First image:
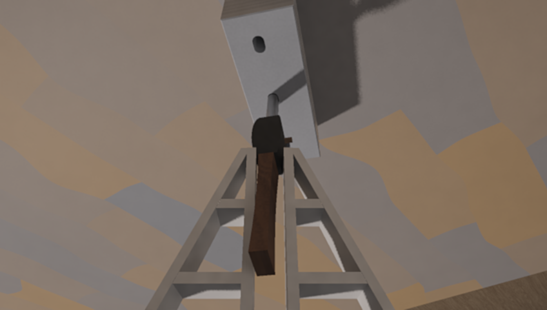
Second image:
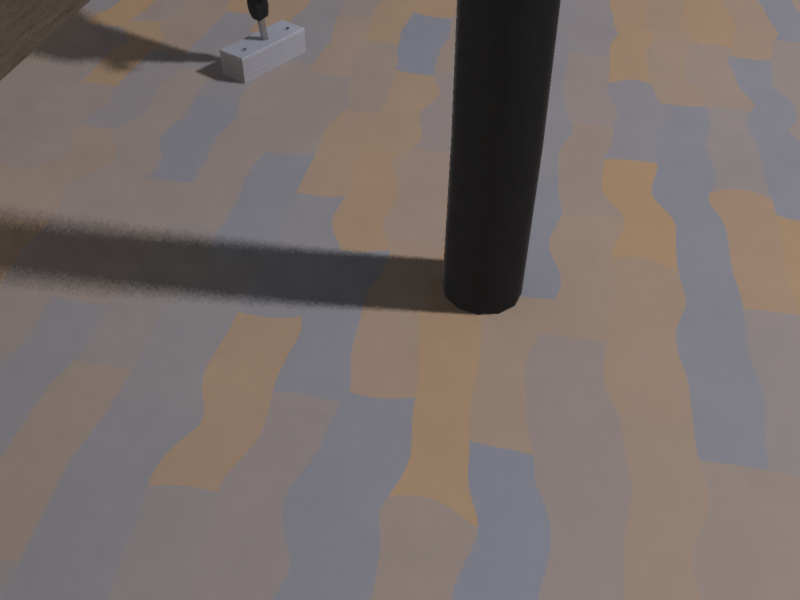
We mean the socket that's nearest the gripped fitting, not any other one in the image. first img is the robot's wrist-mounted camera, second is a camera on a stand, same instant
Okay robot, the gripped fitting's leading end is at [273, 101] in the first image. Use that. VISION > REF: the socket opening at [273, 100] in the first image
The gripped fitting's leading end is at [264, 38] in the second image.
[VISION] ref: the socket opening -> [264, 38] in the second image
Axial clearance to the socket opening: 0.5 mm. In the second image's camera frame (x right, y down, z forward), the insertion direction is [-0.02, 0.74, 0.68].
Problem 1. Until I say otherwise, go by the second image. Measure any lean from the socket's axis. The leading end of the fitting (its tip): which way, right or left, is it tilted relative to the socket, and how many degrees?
Right, 6°
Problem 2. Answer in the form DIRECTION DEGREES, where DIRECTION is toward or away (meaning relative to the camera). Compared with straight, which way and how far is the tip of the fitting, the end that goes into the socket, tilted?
away 5
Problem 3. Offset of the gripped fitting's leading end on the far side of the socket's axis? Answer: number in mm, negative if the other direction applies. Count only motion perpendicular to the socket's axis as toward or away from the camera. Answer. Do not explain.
-0.1
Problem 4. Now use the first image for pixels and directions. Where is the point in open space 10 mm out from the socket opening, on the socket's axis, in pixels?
[273, 118]
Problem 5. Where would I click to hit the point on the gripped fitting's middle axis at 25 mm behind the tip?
[270, 143]
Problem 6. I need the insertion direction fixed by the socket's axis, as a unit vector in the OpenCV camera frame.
[0.02, -0.70, 0.71]
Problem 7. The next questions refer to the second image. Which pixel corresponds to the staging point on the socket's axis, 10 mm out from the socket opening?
[263, 25]
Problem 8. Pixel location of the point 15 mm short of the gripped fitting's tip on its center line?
[260, 19]
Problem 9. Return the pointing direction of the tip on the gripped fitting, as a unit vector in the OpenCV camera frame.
[0.07, 0.66, 0.75]
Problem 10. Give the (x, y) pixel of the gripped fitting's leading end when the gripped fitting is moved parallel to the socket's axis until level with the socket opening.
[264, 38]
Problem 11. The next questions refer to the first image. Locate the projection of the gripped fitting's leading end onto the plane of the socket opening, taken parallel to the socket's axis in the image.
[273, 100]
